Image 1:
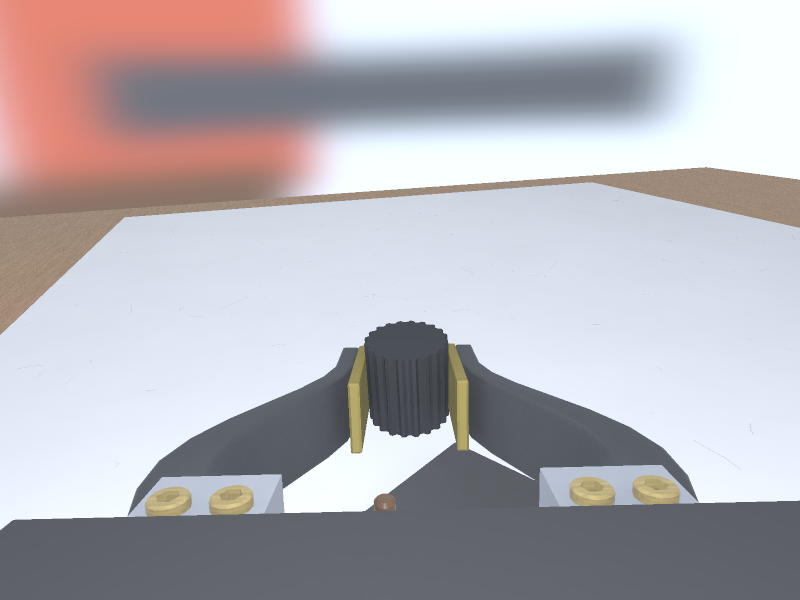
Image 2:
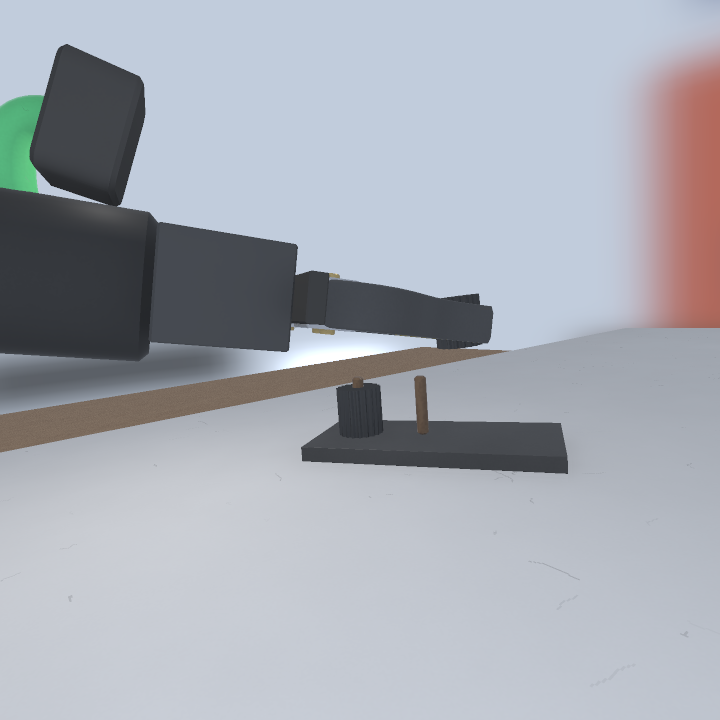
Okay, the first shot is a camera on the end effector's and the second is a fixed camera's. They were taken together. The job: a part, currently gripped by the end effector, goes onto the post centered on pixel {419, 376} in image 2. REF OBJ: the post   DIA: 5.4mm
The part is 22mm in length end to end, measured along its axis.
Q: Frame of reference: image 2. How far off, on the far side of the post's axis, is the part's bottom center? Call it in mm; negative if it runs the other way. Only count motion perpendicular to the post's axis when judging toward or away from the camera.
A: 3.9

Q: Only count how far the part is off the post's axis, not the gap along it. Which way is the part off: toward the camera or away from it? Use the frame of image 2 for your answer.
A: Away from the camera, 3.9 mm.

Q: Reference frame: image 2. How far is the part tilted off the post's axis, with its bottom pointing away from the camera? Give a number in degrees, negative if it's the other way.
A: 1

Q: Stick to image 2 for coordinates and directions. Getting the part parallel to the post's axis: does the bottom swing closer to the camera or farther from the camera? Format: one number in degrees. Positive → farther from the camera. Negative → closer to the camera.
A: -1

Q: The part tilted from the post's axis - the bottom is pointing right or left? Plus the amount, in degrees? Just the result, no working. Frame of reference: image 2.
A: right, 4°

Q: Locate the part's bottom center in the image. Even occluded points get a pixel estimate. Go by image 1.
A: (409, 412)

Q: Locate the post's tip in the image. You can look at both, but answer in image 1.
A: (384, 498)

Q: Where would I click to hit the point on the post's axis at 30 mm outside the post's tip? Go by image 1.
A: (379, 391)

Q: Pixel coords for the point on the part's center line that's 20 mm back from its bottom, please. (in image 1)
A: (406, 347)

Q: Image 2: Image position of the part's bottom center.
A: (460, 345)

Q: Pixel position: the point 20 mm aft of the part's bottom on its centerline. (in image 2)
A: (455, 301)

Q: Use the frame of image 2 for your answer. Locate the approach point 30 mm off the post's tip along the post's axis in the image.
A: (416, 310)

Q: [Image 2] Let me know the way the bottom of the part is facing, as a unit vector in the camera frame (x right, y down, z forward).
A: [0.14, 0.98, 0.12]

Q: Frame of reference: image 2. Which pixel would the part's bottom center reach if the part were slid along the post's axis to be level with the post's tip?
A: (461, 372)

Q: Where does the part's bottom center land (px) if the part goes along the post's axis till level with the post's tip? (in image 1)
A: (410, 451)

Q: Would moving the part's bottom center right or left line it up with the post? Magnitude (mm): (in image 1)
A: left, 7.2 mm

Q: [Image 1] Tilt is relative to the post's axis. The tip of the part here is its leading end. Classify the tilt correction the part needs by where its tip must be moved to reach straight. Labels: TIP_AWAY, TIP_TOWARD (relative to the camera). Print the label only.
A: TIP_TOWARD

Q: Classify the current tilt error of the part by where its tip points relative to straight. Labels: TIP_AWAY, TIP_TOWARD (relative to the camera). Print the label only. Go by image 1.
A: TIP_AWAY
